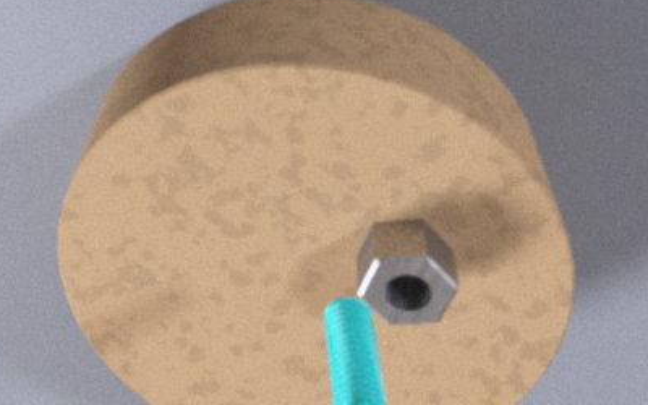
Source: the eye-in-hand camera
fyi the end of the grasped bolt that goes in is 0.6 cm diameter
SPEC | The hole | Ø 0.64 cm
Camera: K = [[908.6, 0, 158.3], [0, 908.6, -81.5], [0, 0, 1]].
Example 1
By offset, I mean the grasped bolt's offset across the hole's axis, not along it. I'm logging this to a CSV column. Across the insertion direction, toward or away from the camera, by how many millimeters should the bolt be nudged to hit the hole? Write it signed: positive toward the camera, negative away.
-6.7
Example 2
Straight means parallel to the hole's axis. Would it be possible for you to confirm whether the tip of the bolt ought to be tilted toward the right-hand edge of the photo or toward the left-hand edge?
It ought to be tilted toward the right-hand edge.
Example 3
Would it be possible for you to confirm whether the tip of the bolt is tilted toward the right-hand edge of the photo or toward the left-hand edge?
It is tilted toward the left-hand edge.
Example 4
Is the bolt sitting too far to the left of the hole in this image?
Yes
